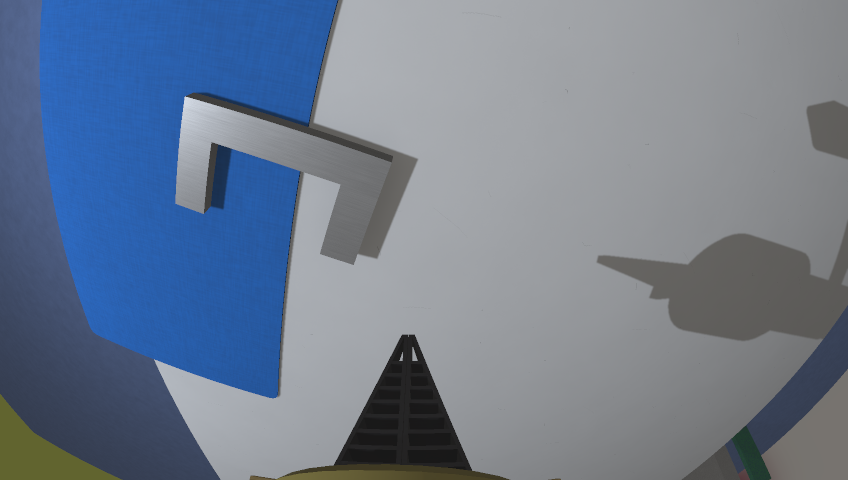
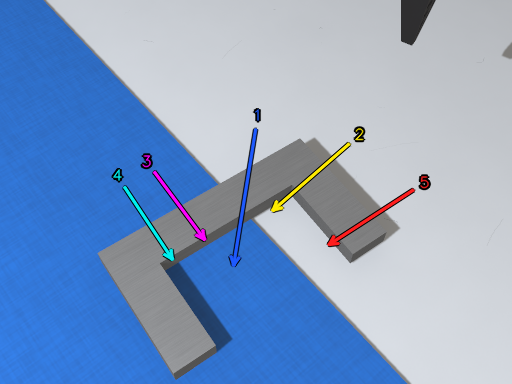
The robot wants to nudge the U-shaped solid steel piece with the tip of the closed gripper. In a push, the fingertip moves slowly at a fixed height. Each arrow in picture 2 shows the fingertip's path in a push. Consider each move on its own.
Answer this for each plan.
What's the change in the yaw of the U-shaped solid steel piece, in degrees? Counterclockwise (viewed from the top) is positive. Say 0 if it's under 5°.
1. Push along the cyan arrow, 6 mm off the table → 16
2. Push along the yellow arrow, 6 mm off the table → 0
